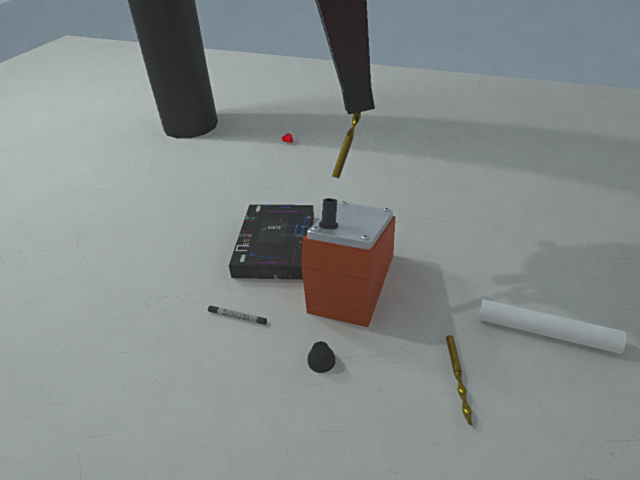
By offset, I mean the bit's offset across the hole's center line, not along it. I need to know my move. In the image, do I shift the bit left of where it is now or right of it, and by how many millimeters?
Left of it, 3 mm

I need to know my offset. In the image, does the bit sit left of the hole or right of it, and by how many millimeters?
Right of it, 3 mm

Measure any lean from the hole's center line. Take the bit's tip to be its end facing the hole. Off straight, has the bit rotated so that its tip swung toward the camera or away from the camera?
Toward the camera

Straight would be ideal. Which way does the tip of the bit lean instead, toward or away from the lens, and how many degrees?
Toward the lens, 20°

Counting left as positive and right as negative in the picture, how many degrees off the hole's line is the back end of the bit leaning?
-15°

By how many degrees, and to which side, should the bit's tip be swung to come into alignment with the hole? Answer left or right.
15 degrees, right

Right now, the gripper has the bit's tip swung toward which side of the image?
Left
